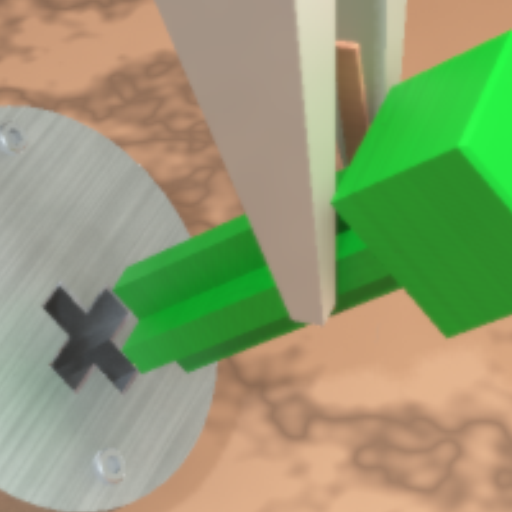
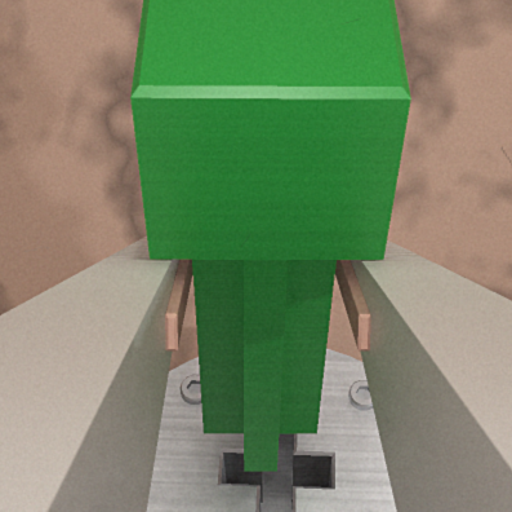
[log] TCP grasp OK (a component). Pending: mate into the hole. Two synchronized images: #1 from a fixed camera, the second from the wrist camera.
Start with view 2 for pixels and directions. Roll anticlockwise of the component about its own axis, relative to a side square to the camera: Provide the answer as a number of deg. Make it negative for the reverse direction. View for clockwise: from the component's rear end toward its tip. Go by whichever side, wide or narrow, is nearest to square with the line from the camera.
1

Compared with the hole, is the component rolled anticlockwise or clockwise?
anticlockwise

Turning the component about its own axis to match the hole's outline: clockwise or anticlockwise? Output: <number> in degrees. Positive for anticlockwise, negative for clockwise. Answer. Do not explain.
-3

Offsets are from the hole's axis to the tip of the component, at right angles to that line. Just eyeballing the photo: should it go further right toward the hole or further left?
It should go further right.

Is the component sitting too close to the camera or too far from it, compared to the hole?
Too far

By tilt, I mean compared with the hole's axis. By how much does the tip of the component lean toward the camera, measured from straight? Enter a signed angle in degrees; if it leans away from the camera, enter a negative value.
4°

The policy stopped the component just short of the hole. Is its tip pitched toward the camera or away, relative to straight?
Its tip is pitched toward the camera.

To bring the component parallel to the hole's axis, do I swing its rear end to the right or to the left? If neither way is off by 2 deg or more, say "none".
none

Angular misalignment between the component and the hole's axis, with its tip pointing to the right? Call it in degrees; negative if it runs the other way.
-1
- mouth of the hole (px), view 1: [92, 337]
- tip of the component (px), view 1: [156, 320]
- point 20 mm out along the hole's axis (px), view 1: [152, 303]
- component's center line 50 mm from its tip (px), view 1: [330, 246]
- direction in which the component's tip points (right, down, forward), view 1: [-0.68, 0.45, 0.58]
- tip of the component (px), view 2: [260, 419]
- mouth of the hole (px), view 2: [277, 468]
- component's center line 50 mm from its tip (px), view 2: [263, 268]
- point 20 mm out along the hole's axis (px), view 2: [277, 428]
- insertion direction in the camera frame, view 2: [0.01, 0.62, 0.79]
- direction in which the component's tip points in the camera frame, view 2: [-0.01, 0.68, 0.74]
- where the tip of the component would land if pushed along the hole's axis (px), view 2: [261, 446]
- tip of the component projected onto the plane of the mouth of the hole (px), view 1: [116, 342]

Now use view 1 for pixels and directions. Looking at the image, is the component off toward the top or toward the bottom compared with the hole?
It's off toward the bottom of the image.

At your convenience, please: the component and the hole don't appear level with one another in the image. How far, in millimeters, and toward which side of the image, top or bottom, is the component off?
Toward the bottom, 3 mm

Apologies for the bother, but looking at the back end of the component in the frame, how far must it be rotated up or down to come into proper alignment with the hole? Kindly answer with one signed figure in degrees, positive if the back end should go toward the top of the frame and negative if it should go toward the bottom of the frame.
+4°

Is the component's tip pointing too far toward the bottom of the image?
No

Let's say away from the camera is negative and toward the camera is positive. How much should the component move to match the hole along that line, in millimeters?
+5 mm

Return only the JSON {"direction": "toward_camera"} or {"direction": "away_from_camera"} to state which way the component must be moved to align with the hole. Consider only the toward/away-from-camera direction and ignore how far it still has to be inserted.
{"direction": "toward_camera"}
